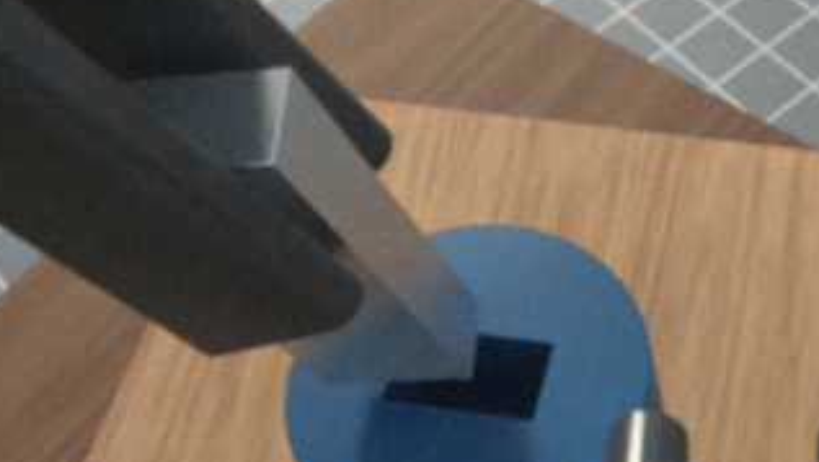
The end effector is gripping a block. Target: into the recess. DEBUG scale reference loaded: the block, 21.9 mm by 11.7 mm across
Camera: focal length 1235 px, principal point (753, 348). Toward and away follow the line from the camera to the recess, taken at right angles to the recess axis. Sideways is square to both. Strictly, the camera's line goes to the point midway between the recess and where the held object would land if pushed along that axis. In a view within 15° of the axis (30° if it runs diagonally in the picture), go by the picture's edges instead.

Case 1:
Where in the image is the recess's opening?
(468, 371)
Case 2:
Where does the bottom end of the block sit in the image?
(403, 344)
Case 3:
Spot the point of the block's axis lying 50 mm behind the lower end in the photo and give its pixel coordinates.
(224, 165)
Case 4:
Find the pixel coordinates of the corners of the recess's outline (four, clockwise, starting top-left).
(406, 323), (554, 343), (533, 421), (380, 400)
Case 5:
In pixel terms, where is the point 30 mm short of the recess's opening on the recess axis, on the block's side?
(414, 264)
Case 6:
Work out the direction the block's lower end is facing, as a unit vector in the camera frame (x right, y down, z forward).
[0.13, 0.39, 0.91]
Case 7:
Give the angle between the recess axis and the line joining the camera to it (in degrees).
31°
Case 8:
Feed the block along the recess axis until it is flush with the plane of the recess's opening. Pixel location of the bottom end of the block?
(417, 368)
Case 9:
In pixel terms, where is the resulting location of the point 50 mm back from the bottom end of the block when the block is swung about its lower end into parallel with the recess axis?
(278, 126)
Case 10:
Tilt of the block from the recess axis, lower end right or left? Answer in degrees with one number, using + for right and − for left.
8
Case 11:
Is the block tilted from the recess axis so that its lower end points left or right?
Right
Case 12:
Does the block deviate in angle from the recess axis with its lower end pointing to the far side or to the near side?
Far side
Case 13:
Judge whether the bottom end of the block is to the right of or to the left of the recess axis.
Left
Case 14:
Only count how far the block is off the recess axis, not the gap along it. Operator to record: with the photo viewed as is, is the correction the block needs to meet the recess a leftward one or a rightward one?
Rightward
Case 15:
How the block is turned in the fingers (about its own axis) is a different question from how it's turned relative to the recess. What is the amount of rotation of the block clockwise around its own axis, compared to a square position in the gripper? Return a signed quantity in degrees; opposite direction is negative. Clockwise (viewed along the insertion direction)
0
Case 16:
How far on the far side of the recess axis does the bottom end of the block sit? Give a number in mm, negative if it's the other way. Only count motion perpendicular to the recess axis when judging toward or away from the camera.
4.5
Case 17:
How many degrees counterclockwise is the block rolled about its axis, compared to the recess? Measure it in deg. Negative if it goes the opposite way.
9
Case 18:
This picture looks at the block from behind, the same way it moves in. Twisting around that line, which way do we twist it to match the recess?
Clockwise.
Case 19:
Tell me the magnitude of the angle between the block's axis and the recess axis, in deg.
8°
